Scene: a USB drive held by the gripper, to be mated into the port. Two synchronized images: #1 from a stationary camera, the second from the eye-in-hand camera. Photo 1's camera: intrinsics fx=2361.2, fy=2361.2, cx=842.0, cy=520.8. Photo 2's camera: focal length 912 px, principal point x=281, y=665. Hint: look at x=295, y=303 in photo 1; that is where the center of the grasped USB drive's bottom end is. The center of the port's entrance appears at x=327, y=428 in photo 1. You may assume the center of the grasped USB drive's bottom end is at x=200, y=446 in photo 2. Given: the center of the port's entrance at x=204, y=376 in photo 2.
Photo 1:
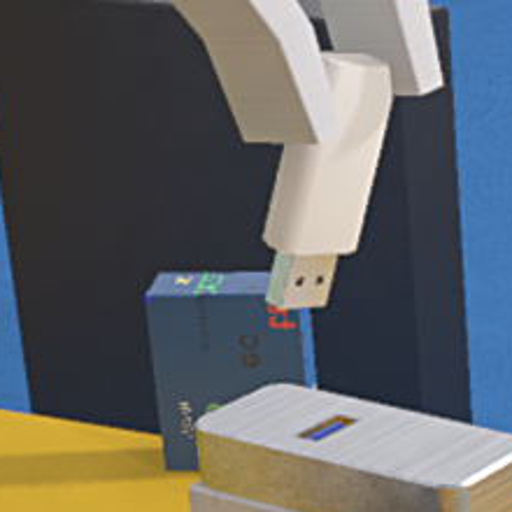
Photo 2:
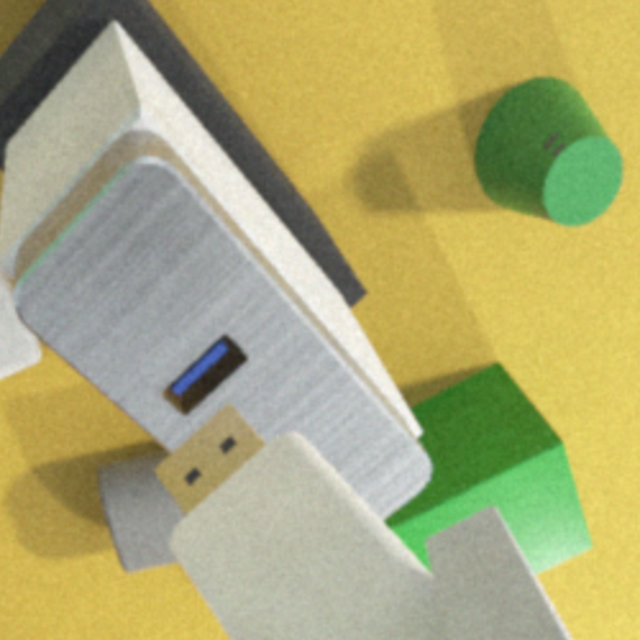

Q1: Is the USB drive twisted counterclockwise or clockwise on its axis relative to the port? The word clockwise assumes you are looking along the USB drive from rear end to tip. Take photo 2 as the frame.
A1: Clockwise

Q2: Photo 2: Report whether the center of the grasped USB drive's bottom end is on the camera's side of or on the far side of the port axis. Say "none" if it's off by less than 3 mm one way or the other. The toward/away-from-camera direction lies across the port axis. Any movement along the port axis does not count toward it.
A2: Camera's side

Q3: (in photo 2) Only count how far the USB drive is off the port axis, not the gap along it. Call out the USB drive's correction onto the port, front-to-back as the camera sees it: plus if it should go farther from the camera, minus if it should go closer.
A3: +4.2 mm

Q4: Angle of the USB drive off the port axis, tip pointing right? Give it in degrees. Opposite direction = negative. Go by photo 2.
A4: -16

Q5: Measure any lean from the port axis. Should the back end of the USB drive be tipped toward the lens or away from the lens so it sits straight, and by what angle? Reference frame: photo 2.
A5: Toward the lens, 7°

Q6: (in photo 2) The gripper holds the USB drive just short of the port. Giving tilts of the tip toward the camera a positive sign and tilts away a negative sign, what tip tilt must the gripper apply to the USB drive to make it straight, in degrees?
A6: -7°
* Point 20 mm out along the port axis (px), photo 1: x=319, y=332
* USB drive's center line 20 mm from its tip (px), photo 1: x=318, y=207
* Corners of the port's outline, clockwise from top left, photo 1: x=295, y=436, x=337, y=415, x=358, y=420, x=316, y=441
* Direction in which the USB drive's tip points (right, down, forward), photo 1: [-0.30, 0.89, 0.35]
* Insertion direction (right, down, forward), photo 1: [-0.01, 0.91, 0.41]
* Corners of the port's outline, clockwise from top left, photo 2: x=159, y=393, x=225, y=331, x=250, y=358, x=185, y=417
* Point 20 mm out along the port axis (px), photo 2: x=224, y=448
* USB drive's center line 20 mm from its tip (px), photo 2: x=277, y=544
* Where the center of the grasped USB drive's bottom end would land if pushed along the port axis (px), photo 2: x=177, y=353
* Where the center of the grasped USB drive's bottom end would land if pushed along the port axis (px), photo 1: x=306, y=423
